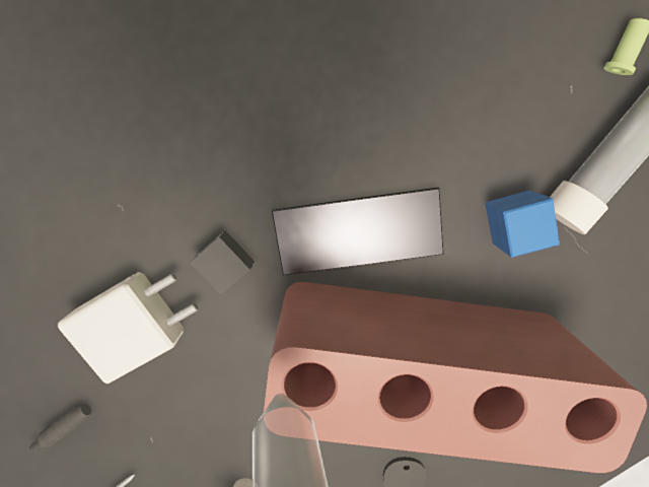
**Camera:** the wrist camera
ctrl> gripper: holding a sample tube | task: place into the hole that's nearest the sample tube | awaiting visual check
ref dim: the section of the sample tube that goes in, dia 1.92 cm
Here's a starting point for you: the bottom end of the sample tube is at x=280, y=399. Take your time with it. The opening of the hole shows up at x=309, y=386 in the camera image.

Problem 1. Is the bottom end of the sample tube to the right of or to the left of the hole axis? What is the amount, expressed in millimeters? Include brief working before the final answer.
Tip at x=280, y=399, hole at x=309, y=386
Gap along the axis ≈ 20.2 mm
Pushed straight in, it lands at x=285, y=366
Its miss has a component of 26.2 px to the left
Scale that way ≈ 2.57 px/mm
Offset = 26.2 / 2.57 = 10.2 mm
Final answer: 10.2 mm left
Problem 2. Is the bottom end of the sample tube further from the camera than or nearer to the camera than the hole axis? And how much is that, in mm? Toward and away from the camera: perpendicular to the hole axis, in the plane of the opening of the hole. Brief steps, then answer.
Tip at x=280, y=399, hole at x=309, y=386
Gap along the axis ≈ 20.2 mm
Pushed straight in, it lands at x=285, y=366
Its miss has a component of 17.9 px nearer to the camera
Scale that way ≈ 2.25 px/mm
Offset = 17.9 / 2.25 = 8.0 mm
Final answer: 8.0 mm nearer
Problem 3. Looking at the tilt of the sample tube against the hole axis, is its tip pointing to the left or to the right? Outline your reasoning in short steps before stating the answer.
Tip at x=280, y=399
30 mm back along its center line: x=287, y=466
If it were straight, that would be at x=269, y=467
The difference has a component of 18.2 px to the right
At about 3.65 px/mm, that's 18.2 / 3.65 = 5.0 mm
Its tail end leans asin(5.0 / 30) = 10° that way, so its tip points to the left
Final answer: Left
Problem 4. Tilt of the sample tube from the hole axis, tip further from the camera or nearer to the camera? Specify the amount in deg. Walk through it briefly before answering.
Tip at x=280, y=399
30 mm back along its center line: x=287, y=466
If it were straight, that would be at x=269, y=467
The difference has a component of 1.7 px nearer to the camera
At about 2.97 px/mm, that's 1.7 / 2.97 = 0.6 mm
Its tail end leans asin(0.6 / 30) = 1° that way, so its tip points further from the camera
Final answer: 1 deg further
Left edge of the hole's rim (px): x=283, y=384
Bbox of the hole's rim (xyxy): [283, 363, 335, 408]
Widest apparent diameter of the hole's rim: 52 px
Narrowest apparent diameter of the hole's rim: 45 px
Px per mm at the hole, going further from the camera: 2.2
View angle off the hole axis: 35 deg
